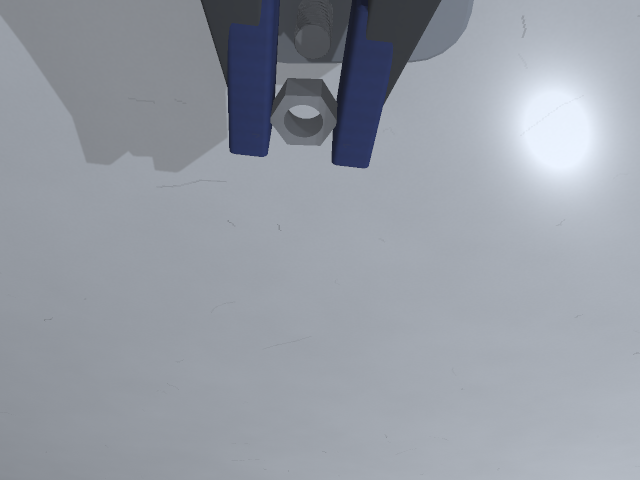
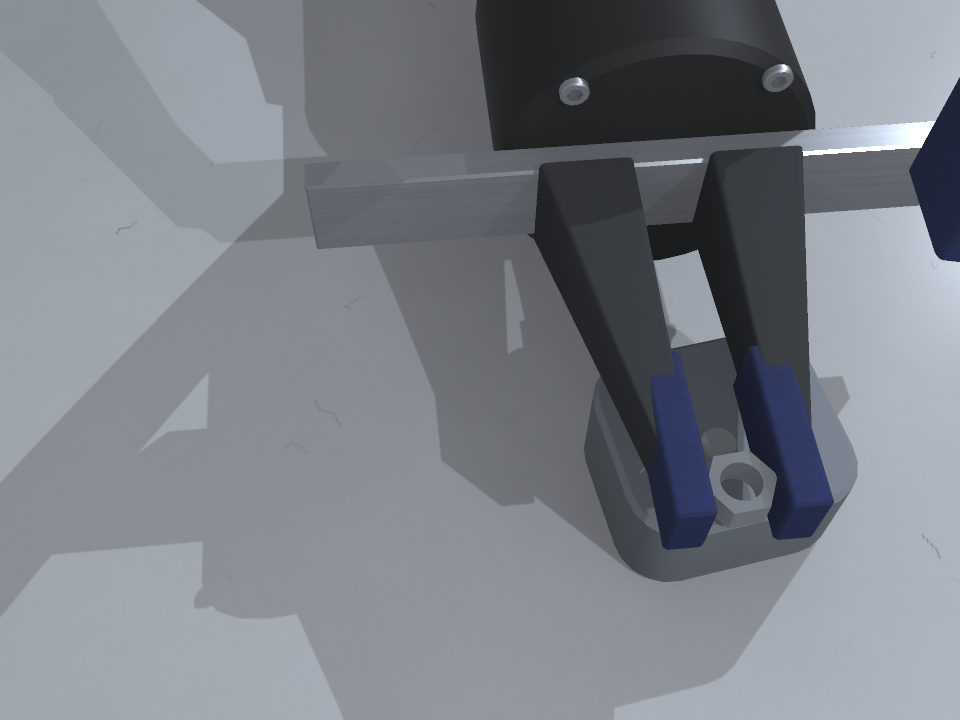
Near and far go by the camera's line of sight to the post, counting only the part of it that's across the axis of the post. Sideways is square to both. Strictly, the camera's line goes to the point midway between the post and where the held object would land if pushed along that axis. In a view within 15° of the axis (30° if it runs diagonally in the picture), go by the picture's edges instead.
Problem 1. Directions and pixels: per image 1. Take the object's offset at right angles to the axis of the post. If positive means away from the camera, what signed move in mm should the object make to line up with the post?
-10.2 mm

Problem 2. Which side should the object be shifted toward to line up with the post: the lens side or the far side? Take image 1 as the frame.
the lens side
